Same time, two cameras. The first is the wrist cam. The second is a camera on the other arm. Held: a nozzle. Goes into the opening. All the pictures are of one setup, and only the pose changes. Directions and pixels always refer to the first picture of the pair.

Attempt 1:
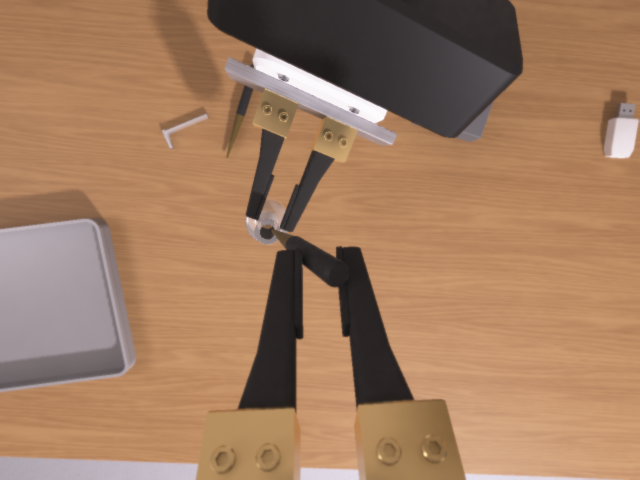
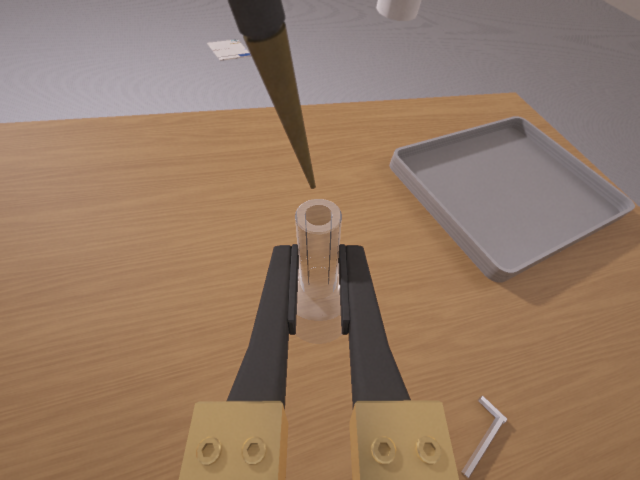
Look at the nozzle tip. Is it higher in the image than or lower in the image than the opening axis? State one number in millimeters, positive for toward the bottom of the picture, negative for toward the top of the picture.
-2.8
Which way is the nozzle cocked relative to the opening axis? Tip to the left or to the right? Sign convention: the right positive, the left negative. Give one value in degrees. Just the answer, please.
-12
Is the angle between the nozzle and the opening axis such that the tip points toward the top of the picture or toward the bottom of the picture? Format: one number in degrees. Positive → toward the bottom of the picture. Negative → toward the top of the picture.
0
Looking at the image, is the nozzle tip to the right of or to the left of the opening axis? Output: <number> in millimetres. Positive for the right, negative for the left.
2.5
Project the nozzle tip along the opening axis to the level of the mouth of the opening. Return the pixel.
[272, 226]

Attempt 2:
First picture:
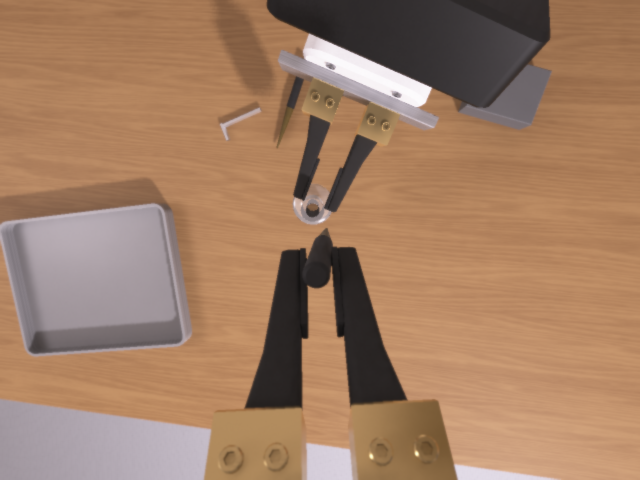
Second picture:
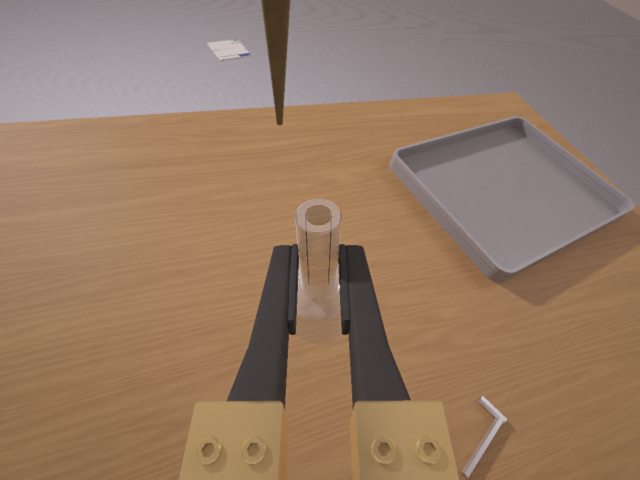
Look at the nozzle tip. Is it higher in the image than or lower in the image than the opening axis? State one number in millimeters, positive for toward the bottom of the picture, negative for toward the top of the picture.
6.1
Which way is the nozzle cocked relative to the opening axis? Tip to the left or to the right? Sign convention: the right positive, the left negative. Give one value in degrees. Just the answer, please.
4
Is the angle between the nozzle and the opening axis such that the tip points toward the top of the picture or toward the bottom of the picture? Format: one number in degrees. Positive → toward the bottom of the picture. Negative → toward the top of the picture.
0
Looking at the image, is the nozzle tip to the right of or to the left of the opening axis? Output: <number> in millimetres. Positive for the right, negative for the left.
6.5
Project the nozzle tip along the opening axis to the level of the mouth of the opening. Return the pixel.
[324, 221]

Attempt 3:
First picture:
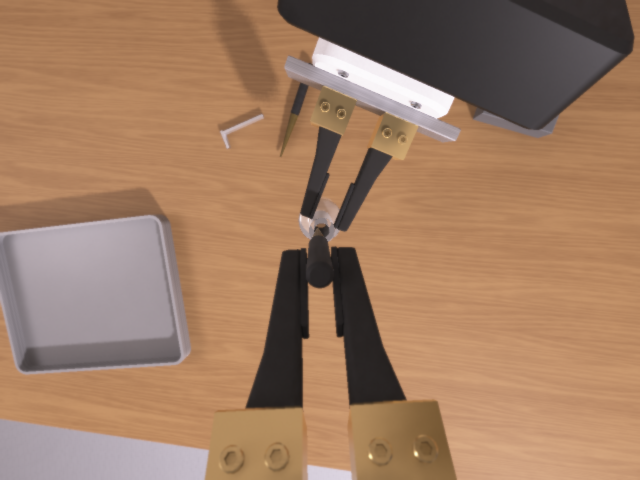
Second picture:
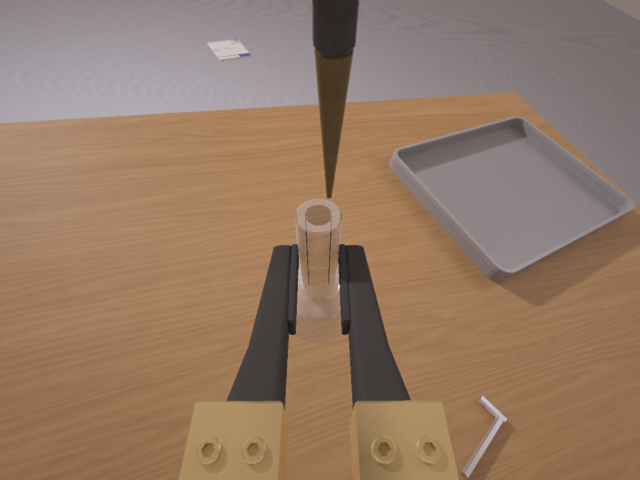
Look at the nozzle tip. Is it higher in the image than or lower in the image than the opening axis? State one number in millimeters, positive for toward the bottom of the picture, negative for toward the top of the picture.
-1.9
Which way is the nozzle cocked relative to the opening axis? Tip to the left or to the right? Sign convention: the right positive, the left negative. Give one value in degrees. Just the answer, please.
0
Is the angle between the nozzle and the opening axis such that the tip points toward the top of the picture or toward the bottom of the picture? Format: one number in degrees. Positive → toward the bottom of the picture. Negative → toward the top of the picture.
0
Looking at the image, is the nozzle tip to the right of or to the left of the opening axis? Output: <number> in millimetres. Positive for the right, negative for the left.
-2.1
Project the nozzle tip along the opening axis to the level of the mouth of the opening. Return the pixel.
[317, 226]

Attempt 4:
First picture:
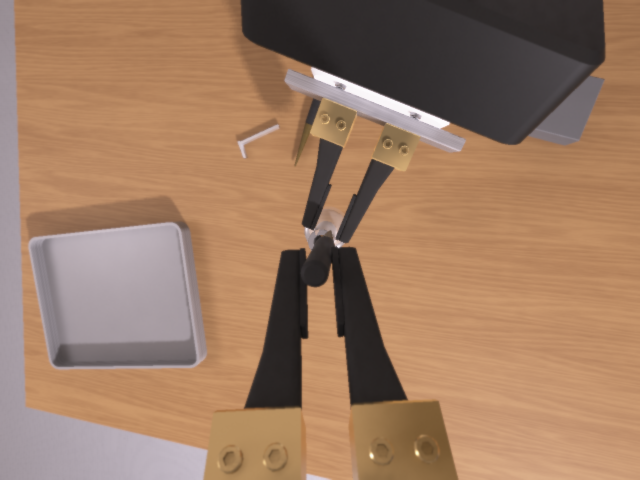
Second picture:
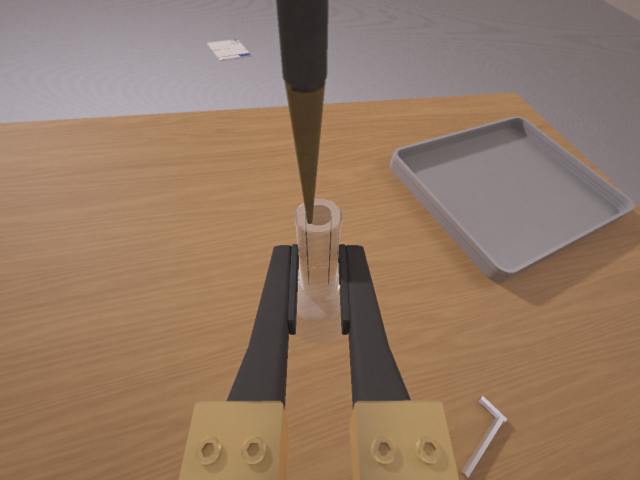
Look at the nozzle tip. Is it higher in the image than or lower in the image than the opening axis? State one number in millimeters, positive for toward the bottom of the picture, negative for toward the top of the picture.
-6.2
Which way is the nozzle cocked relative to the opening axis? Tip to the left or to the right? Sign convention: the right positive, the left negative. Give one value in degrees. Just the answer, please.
0
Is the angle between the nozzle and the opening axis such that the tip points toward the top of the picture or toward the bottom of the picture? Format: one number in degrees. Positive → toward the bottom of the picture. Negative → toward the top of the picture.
0
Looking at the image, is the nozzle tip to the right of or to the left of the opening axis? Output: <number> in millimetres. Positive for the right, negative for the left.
4.7
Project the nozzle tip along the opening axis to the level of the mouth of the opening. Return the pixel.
[330, 229]
